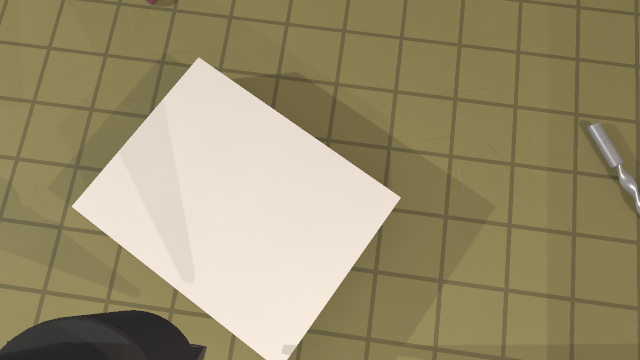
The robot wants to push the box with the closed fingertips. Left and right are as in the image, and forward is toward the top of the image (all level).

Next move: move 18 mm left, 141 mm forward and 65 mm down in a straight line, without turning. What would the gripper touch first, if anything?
The box
